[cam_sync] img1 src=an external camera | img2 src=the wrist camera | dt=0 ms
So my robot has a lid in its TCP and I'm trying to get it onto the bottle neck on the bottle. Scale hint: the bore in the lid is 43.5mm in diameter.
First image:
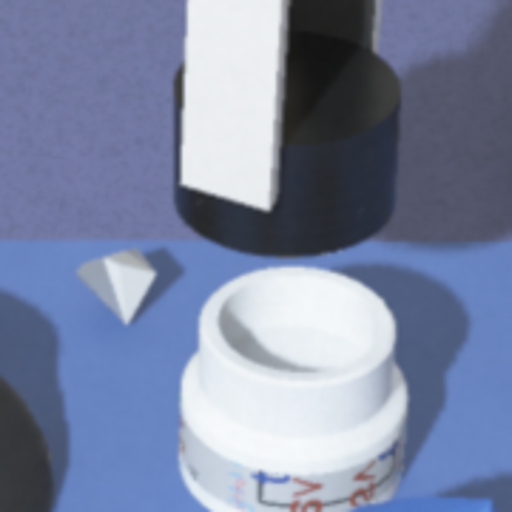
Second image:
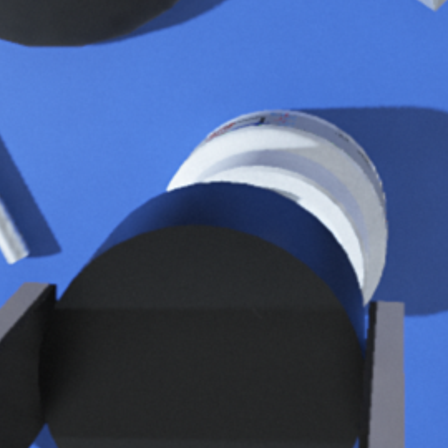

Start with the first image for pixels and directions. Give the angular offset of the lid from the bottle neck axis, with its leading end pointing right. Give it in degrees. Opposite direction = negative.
1.3
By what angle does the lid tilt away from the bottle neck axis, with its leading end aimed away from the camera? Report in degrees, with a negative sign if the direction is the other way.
-2.1
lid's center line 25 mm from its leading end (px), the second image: (202, 380)
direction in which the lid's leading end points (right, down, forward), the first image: [0.02, 0.86, 0.51]
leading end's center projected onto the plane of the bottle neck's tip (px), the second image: (249, 252)
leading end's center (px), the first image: (284, 197)
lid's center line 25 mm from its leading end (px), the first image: (286, 93)
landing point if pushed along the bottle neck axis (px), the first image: (278, 323)
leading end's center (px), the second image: (224, 317)
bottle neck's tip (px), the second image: (260, 270)
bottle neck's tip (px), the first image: (297, 322)
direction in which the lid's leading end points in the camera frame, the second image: [0.08, -0.18, 0.98]
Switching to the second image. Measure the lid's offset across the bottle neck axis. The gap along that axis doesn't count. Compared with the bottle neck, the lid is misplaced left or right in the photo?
Left
